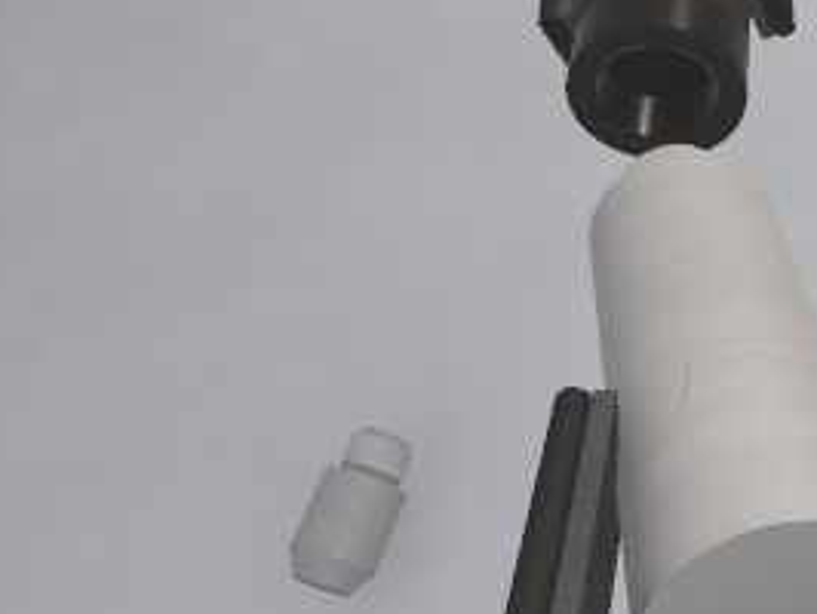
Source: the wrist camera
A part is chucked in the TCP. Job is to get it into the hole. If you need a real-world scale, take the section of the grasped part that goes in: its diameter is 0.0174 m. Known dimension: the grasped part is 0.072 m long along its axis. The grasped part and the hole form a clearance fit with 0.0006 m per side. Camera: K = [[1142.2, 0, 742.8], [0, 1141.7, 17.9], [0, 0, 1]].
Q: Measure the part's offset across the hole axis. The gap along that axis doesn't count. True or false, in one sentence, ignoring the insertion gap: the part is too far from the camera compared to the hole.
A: True, it is too far from the camera.
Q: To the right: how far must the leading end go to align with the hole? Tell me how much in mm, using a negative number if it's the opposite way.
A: -4.2
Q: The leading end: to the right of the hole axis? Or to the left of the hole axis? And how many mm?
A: Right, 4.2 mm
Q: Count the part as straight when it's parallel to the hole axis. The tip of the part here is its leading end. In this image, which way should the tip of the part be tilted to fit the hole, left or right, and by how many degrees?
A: Right, 10 degrees
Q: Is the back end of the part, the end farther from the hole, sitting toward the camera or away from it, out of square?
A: Toward the camera
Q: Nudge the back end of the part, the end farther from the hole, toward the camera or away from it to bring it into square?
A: Away from it
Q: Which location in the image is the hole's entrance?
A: (656, 97)
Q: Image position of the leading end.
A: (673, 195)
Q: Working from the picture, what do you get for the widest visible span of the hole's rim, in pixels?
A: 121 px
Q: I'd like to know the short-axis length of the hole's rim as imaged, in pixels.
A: 89 px
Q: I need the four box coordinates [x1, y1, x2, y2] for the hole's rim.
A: [595, 51, 716, 140]
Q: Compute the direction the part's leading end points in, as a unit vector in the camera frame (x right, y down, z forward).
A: [-0.18, -0.38, 0.91]
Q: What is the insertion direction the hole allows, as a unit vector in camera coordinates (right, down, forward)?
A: [0.03, -0.62, 0.78]
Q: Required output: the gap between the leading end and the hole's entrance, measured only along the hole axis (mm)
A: 18.2 mm
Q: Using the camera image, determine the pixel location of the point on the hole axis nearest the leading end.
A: (644, 183)
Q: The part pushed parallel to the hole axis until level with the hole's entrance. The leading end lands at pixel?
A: (682, 108)
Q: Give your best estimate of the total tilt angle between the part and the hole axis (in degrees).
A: 20°
